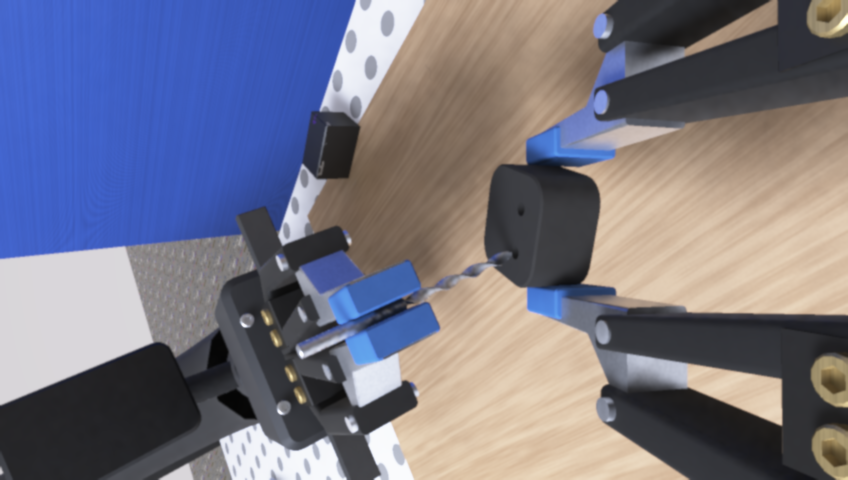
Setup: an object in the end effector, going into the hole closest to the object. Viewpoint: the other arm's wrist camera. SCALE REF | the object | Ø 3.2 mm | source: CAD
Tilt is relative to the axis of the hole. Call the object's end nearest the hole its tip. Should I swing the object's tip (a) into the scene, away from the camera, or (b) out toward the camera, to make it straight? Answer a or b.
b
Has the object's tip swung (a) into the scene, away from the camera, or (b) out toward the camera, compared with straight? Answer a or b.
a
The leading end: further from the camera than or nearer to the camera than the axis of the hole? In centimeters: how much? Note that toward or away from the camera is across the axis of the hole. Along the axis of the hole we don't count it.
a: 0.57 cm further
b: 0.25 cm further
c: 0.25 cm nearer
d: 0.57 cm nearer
b
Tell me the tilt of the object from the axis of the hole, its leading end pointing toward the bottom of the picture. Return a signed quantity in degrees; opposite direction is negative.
-19
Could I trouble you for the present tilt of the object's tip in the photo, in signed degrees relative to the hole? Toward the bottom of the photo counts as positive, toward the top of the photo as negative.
-19°
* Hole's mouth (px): x=515, y=252
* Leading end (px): x=509, y=254
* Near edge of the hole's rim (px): x=518, y=252
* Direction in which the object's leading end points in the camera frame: [0.83, -0.34, 0.45]
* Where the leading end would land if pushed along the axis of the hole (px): x=510, y=254
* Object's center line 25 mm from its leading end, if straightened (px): x=415, y=257
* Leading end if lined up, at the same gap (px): x=513, y=252
